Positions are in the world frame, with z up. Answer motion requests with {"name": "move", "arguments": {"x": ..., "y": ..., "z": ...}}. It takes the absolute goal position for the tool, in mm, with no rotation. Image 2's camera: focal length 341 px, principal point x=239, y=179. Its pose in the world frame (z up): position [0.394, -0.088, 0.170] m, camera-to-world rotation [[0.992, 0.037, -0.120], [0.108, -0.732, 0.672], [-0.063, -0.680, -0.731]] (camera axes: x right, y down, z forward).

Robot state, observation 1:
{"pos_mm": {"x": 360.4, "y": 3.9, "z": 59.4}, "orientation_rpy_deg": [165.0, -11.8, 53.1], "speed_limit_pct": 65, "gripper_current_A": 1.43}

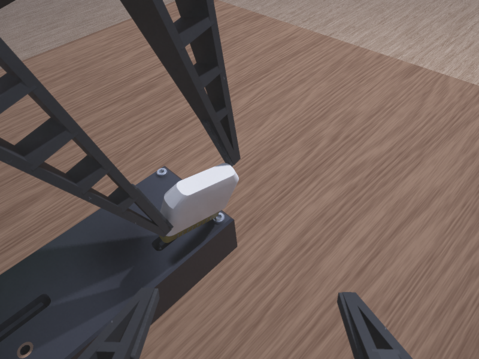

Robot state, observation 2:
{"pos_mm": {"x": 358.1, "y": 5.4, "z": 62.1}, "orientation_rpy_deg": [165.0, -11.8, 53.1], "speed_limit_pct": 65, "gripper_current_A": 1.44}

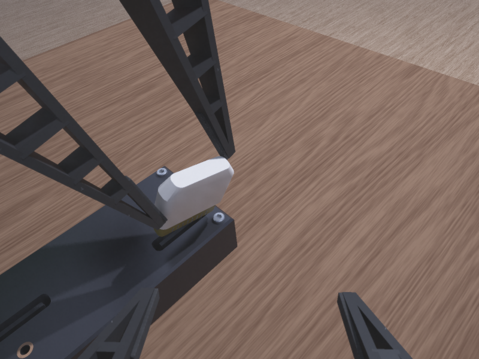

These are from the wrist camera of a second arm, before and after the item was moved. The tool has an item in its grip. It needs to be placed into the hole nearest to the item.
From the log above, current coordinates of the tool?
{"x": 358.1, "y": 5.4, "z": 62.1}

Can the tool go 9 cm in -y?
{"name": "move", "arguments": {"x": 358.1, "y": -84.6, "z": 62.1}}

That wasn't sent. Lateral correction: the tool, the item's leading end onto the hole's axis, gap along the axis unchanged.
{"name": "move", "arguments": {"x": 353.8, "y": 6.4, "z": 62.1}}
